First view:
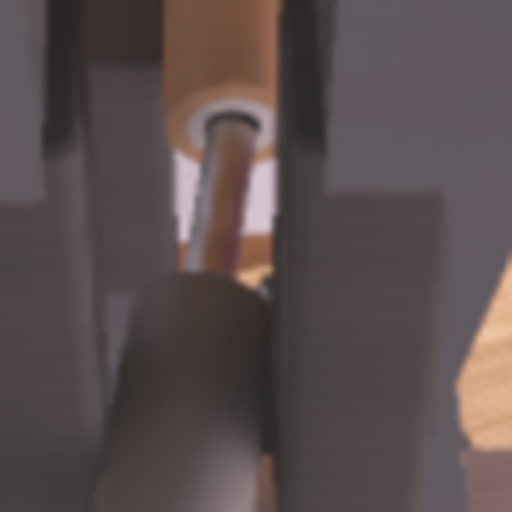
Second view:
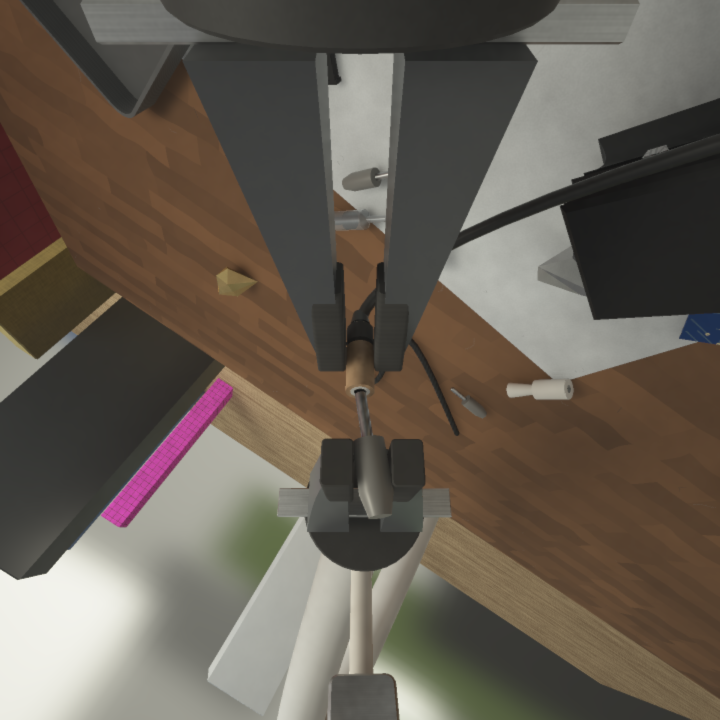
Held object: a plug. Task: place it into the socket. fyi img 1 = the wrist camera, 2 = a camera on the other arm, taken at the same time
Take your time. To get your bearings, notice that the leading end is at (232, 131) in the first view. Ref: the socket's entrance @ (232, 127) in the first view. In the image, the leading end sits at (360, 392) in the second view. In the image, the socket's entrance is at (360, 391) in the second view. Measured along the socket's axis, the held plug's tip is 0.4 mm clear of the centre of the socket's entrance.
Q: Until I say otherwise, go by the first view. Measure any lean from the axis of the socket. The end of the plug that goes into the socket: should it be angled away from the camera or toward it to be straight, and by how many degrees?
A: Toward the camera, 4°
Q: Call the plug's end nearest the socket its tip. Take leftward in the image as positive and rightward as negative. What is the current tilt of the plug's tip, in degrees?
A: -8°
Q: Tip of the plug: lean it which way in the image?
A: Left
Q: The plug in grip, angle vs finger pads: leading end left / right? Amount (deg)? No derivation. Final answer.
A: 8 degrees right
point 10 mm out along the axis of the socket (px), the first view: (236, 234)
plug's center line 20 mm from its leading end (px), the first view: (199, 339)
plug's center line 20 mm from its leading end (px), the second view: (369, 447)
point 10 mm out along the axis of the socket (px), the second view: (360, 417)
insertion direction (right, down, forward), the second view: [0.00, -0.82, 0.57]
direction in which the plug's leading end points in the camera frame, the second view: [-0.15, -0.86, 0.50]
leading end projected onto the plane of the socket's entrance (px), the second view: (360, 391)
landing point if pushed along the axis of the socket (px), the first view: (232, 127)
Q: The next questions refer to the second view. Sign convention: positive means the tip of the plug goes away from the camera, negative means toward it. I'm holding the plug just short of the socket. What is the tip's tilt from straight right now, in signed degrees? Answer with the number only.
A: -4
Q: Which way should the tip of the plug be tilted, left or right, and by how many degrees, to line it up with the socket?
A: Right, 8 degrees
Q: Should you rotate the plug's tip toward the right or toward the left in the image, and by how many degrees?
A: Toward the right, 8°
